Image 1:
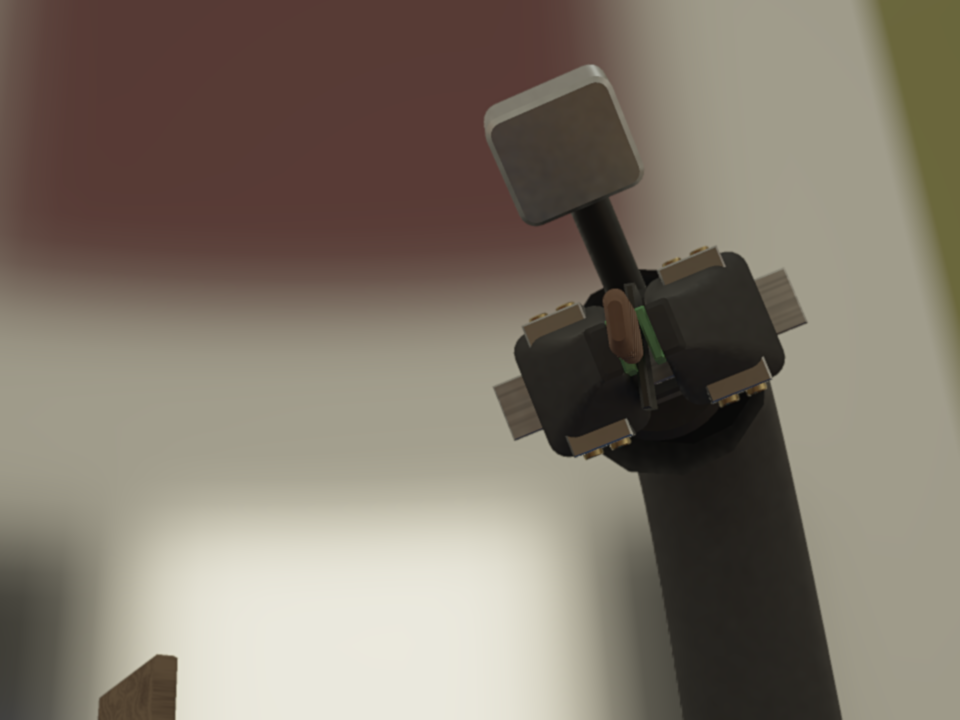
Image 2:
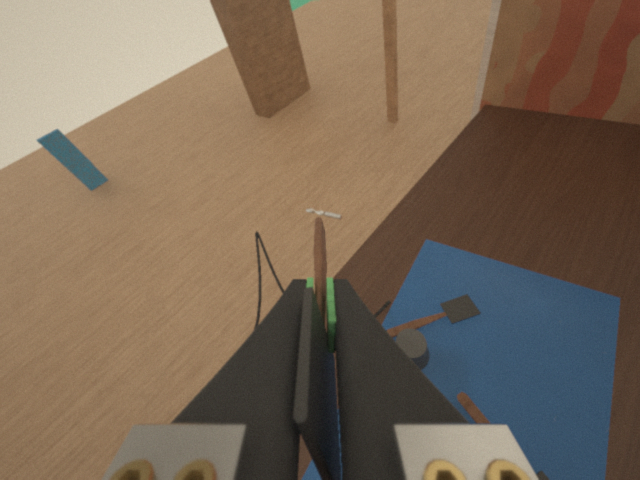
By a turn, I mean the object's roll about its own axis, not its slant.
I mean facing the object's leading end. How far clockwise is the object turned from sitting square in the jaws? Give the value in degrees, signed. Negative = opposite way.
14
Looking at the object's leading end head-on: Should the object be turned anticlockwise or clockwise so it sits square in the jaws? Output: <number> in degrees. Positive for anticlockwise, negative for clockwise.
14
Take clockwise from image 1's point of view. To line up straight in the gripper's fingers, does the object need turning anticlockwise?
Yes
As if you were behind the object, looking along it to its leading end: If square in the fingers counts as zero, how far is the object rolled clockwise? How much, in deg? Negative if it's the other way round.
-14
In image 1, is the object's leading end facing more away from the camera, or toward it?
Toward
